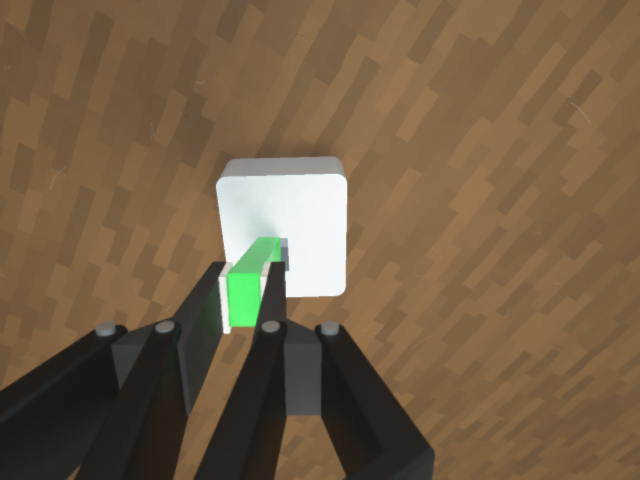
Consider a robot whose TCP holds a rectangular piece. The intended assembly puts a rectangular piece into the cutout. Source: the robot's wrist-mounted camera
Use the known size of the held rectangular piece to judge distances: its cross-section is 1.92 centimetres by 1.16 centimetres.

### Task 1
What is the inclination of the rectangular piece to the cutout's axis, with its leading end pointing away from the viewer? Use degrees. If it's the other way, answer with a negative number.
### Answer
18
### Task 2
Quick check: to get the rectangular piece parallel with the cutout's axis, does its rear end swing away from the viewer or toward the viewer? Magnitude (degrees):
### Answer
Away, 18 deg
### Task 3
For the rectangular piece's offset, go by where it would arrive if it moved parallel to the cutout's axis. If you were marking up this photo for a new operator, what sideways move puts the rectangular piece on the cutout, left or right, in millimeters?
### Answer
Right, 3 mm
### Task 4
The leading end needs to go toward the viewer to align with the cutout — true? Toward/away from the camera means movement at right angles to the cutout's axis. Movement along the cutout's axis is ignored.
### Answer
No
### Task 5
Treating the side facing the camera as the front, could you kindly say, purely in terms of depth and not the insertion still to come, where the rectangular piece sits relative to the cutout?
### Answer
In front of it
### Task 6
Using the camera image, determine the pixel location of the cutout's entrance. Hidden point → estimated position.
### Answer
(276, 255)
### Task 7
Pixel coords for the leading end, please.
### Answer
(269, 253)
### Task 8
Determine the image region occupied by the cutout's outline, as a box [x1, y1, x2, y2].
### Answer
[261, 237, 289, 272]
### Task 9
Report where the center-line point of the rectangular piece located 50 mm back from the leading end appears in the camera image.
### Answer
(257, 276)
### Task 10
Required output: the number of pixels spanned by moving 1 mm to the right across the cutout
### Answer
1.8
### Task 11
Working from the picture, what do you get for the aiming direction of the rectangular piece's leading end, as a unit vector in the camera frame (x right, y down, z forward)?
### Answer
[-0.01, -0.17, 0.99]
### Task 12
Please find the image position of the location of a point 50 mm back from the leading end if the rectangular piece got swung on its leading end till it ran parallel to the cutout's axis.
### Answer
(261, 309)
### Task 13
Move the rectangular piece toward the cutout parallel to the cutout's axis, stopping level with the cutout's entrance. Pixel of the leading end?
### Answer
(270, 249)
